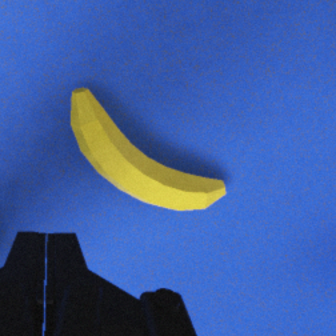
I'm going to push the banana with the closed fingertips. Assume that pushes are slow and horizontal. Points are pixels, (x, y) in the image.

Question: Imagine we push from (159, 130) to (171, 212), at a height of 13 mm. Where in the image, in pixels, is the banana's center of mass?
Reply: (138, 166)

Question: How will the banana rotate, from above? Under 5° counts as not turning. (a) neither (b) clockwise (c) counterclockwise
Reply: b
